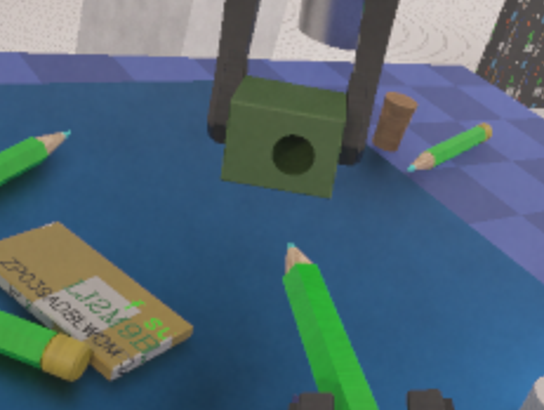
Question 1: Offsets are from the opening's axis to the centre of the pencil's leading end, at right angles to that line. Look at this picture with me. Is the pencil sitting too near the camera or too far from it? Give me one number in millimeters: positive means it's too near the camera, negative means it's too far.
-19 mm
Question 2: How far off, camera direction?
19 mm too far from the camera.
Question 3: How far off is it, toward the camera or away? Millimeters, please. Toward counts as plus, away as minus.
-19 mm
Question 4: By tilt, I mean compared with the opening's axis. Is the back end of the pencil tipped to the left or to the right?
right
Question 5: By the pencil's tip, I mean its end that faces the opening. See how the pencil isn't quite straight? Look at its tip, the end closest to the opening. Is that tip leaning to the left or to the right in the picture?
Left
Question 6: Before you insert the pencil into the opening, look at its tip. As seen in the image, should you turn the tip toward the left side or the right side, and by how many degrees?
The right side, 13 degrees
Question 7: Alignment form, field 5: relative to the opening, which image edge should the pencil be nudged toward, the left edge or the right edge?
Left edge
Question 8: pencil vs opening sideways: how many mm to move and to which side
4 mm, left
